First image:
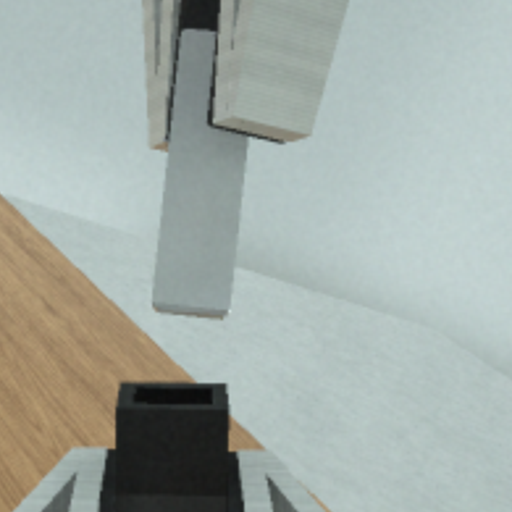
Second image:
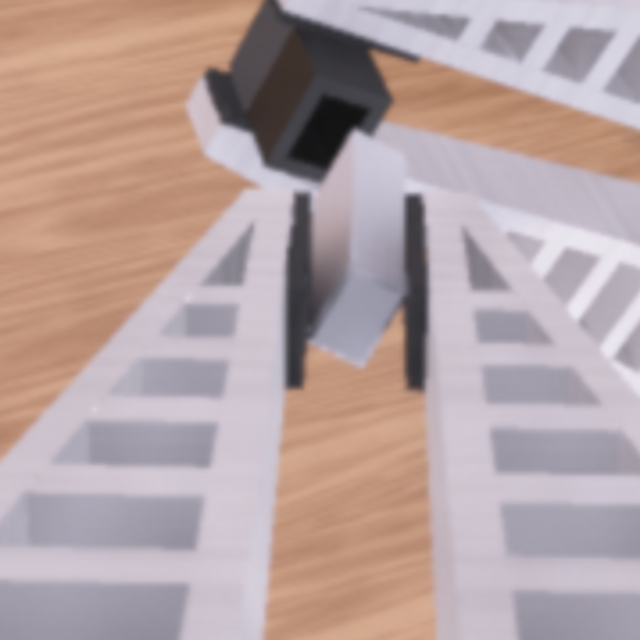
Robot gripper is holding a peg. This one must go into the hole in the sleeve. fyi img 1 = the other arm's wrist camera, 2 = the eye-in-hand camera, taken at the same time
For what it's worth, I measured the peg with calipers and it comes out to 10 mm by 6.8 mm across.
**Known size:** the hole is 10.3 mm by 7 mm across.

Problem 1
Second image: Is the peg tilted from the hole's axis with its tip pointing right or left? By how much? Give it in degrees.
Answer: 9.4° right

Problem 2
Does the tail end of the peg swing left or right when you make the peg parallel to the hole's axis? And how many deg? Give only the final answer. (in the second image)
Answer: 9.4° right

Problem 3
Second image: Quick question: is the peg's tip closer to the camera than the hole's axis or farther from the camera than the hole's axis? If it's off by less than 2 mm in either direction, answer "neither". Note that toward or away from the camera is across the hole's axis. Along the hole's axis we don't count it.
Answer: neither

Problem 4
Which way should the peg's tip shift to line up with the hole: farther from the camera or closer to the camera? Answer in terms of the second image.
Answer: Farther

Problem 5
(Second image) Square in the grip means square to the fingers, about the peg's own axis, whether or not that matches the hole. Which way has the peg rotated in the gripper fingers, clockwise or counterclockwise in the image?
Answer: Clockwise

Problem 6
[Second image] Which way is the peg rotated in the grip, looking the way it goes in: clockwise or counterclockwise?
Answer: clockwise

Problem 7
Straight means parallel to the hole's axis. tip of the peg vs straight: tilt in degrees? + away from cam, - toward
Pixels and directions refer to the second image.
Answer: +18.0°
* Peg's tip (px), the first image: [189, 314]
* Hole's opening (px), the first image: [173, 395]
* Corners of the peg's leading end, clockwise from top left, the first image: [156, 308], [223, 315], [222, 319], [157, 312]
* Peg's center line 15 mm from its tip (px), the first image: [202, 199]
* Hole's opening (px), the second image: [328, 134]
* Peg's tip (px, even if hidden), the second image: [359, 174]
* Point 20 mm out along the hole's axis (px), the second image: [369, 233]
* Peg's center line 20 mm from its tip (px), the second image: [358, 248]
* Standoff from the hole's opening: 11.1 mm
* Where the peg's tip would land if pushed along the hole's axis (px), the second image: [337, 121]
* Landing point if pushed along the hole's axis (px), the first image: [188, 395]
